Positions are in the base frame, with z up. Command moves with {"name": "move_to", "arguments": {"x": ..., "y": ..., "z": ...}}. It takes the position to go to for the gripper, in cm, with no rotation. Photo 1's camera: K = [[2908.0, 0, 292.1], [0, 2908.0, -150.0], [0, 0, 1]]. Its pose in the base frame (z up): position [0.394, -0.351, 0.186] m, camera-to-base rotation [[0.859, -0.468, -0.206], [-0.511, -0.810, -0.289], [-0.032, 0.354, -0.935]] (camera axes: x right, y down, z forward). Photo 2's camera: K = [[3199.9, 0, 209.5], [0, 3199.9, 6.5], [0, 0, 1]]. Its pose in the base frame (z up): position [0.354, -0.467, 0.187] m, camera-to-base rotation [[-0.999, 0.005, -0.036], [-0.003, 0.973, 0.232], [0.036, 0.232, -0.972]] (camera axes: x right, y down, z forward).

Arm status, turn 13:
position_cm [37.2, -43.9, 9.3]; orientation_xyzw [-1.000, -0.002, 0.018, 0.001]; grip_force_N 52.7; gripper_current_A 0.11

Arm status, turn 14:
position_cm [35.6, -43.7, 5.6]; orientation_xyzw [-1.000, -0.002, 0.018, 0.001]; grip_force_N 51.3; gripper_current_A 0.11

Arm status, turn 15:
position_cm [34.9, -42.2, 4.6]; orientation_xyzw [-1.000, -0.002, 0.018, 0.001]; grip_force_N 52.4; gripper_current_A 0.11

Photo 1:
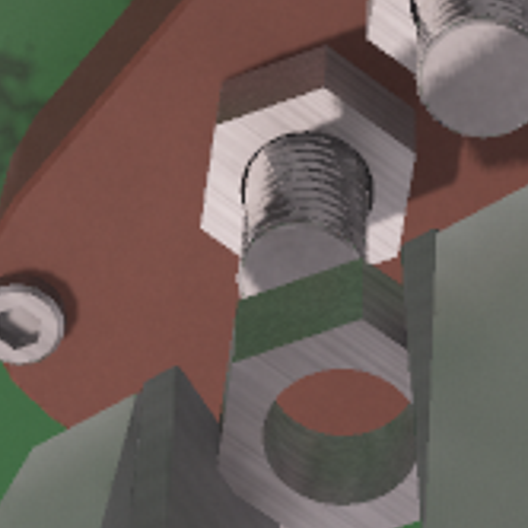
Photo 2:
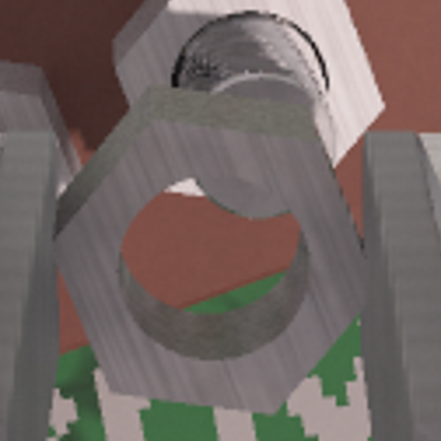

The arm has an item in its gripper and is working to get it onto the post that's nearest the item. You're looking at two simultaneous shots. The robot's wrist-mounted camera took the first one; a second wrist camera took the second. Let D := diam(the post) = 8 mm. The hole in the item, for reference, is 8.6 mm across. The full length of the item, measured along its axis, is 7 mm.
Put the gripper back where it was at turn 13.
{"name": "move_to", "arguments": {"x": 37.2, "y": -43.9, "z": 9.3}}

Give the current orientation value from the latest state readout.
[-1.000, -0.002, 0.018, 0.001]

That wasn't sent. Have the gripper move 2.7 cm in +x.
{"name": "move_to", "arguments": {"x": 37.6, "y": -42.2, "z": 4.6}}

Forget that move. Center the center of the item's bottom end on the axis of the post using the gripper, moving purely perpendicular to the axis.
{"name": "move_to", "arguments": {"x": 34.6, "y": -42.2, "z": 4.6}}
